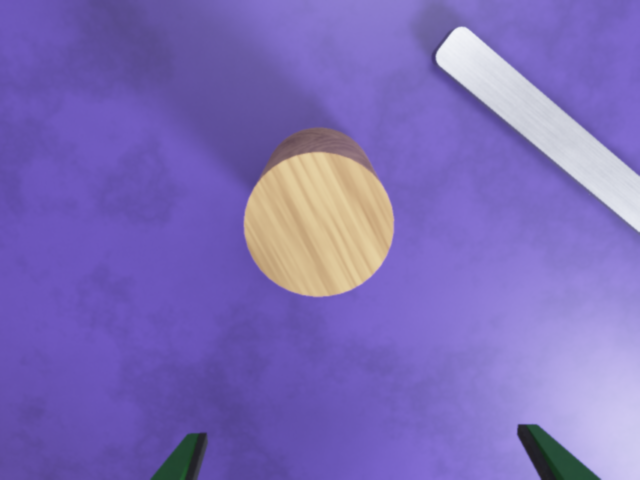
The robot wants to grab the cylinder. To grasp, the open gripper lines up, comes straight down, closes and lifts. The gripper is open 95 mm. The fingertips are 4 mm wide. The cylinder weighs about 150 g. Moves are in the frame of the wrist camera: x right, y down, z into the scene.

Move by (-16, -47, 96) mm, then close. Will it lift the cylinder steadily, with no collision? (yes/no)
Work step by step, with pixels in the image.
Open fingertips: (214, 268) and (412, 262)
Their height above the table: 55 mm
Way in: clear.
The fingers overlap it by 34 mm from their tips.
They meet a corner or a slope.
That's too steep for friction to hold.
Answer: no

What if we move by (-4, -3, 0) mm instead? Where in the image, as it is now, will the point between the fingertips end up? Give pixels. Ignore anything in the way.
(349, 422)

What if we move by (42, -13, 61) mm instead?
(450, 351)

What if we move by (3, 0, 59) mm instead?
(358, 383)

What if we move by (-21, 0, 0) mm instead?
(294, 431)
